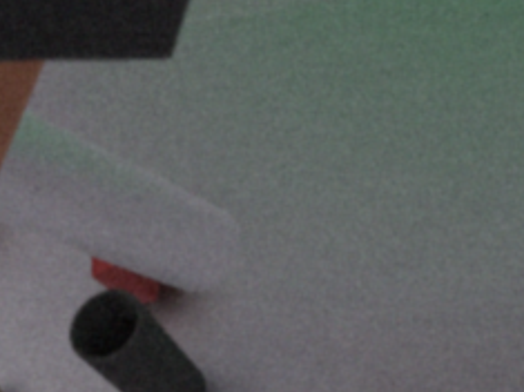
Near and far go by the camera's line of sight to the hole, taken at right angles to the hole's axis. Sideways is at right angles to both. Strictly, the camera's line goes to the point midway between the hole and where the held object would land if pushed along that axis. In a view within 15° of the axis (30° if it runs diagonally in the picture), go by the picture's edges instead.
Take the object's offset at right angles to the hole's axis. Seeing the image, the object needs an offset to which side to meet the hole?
The left

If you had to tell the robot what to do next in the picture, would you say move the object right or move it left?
I'd say move it left.

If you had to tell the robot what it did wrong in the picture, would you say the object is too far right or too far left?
I'd say it's too far right.

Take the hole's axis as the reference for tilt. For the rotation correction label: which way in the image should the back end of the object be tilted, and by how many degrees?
Right, 18°

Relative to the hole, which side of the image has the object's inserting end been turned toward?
Right
